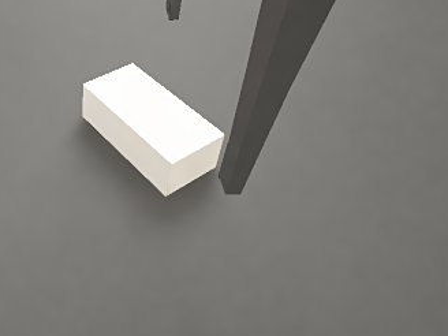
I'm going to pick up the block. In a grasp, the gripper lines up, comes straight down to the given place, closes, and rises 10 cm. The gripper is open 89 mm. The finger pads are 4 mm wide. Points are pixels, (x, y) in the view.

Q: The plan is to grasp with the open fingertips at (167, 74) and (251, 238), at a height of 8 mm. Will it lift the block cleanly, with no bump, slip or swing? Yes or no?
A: No
